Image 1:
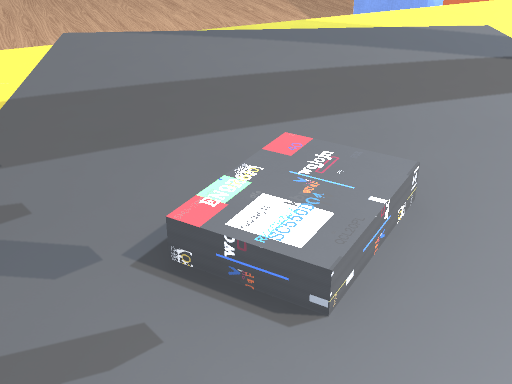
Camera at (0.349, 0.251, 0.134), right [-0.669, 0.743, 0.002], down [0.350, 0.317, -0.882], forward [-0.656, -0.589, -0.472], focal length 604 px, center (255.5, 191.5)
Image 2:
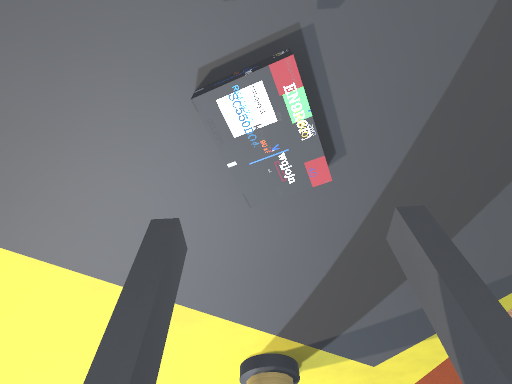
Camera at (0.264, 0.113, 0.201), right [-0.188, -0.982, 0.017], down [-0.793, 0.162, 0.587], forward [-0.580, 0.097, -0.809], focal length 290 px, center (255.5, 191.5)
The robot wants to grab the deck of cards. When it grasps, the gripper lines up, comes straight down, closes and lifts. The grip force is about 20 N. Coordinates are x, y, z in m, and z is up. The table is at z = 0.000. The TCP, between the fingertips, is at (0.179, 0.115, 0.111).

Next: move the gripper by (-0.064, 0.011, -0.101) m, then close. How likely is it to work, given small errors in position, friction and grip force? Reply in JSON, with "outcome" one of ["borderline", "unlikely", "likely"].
{"outcome": "unlikely"}
